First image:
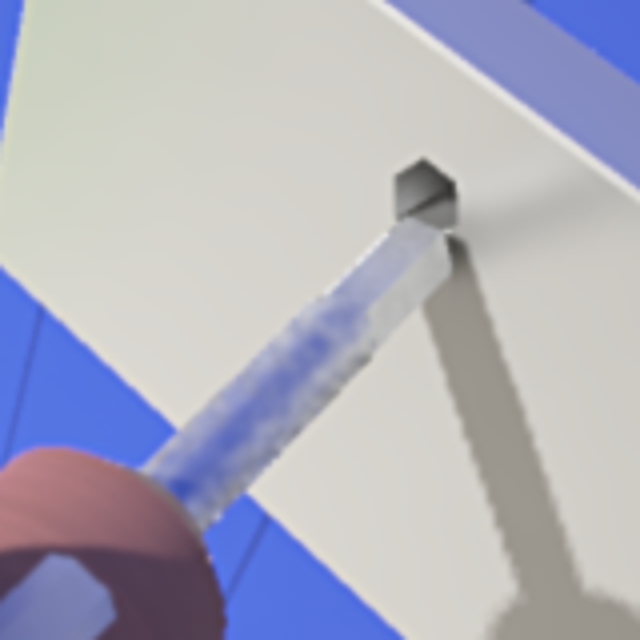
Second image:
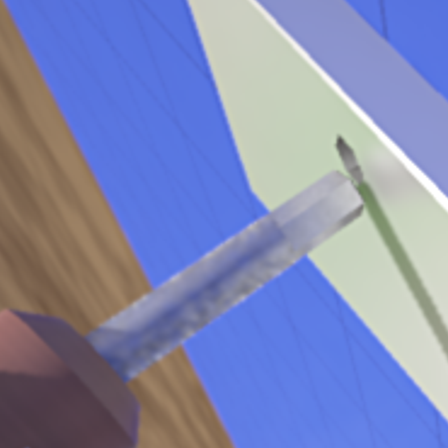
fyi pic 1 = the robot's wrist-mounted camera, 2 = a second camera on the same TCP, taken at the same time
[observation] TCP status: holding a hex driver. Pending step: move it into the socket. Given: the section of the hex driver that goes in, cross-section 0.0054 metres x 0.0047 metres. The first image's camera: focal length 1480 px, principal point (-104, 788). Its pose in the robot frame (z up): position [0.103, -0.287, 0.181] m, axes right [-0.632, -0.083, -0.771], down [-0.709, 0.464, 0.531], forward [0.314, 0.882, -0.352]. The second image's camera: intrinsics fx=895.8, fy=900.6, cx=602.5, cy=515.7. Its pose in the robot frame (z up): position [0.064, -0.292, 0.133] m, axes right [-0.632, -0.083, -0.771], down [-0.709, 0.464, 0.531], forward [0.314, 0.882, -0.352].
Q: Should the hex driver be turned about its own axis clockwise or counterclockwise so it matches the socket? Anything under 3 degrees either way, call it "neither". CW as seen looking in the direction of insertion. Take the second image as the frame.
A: Clockwise

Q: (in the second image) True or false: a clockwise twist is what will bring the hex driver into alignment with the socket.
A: True

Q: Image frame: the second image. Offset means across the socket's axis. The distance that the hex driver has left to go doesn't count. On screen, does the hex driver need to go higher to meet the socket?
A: Yes

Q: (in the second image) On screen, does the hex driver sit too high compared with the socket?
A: No

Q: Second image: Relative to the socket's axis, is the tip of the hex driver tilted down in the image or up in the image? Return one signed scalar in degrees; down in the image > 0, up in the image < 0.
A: -8

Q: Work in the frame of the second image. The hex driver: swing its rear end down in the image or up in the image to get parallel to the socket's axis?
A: Up

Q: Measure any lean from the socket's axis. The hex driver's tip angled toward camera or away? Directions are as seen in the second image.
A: away
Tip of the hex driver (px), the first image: (418, 251)
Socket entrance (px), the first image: (425, 201)
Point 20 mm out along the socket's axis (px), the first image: (215, 329)
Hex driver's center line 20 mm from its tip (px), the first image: (250, 421)
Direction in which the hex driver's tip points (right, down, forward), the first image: [0.65, -0.66, 0.38]
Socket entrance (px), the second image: (349, 160)
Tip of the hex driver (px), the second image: (350, 191)
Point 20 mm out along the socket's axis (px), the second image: (178, 238)
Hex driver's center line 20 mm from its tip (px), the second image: (201, 294)
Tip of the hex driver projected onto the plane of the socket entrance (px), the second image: (361, 185)
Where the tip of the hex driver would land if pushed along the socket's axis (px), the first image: (433, 242)

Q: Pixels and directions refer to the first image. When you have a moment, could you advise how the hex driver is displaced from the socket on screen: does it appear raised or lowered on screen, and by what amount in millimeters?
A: Lowered, 2.6 mm

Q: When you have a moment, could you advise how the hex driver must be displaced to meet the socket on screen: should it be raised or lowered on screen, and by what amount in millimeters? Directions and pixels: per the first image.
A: Raised, 2.6 mm

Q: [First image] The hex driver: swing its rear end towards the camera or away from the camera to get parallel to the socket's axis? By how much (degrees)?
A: 3 degrees away
